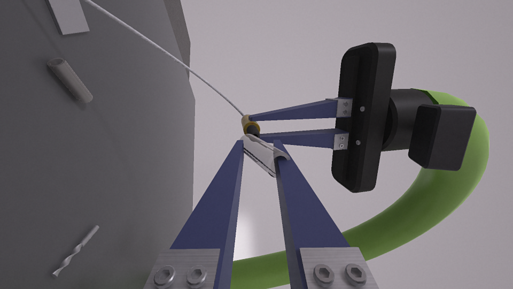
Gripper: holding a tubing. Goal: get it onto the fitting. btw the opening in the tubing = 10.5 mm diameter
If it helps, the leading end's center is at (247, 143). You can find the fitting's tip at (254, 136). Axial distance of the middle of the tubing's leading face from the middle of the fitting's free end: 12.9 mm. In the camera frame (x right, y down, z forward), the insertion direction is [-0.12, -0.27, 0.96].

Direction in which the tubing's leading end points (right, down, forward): [-0.39, -0.24, 0.89]
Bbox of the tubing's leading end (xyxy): [238, 133, 256, 152]
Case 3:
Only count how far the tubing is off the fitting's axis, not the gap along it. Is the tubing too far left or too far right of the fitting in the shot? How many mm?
Left, 7 mm
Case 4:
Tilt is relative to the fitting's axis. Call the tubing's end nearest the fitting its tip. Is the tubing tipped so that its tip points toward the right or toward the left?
Its tip points toward the left.
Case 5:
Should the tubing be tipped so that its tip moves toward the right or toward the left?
Its tip should move toward the right.
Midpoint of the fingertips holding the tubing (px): (258, 147)
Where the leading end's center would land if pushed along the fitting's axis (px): (246, 139)
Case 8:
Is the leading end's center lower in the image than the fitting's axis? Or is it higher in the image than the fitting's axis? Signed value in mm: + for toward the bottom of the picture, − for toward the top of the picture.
2
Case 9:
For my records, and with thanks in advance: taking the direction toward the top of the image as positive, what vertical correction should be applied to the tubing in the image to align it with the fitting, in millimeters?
+2 mm
